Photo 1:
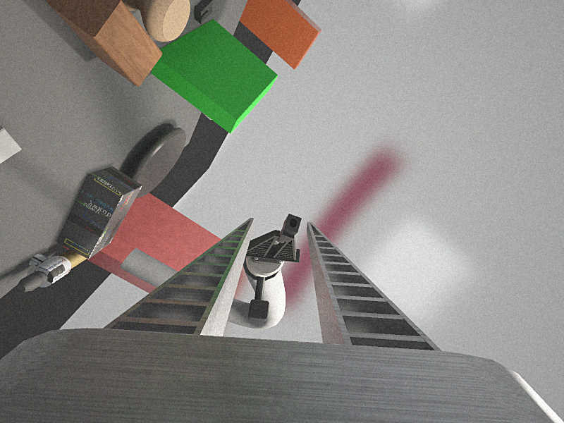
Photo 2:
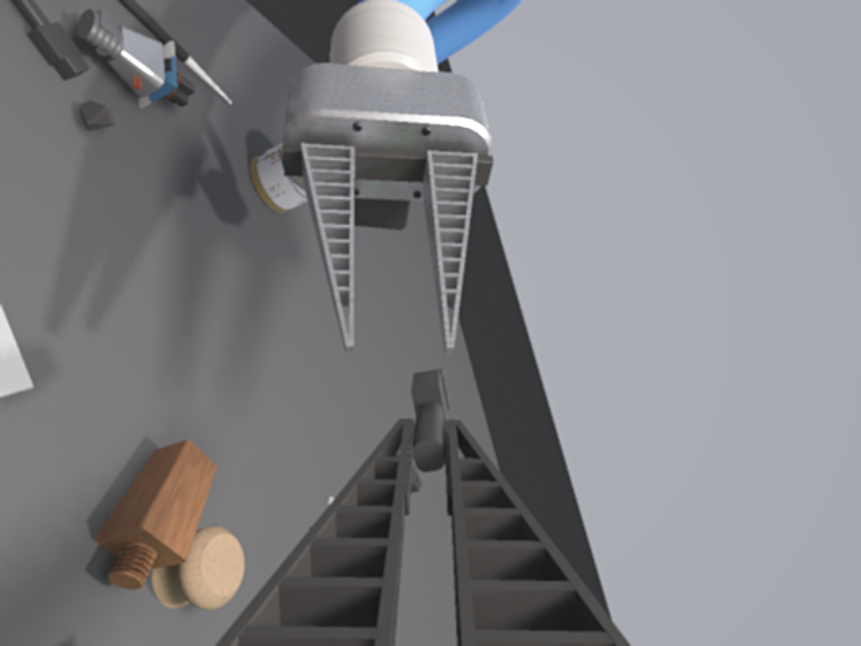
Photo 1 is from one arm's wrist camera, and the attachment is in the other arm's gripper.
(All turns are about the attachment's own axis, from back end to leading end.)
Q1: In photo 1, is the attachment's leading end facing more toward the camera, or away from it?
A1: Toward

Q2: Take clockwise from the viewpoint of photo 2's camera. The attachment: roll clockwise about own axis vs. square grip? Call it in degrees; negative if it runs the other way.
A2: -11.5
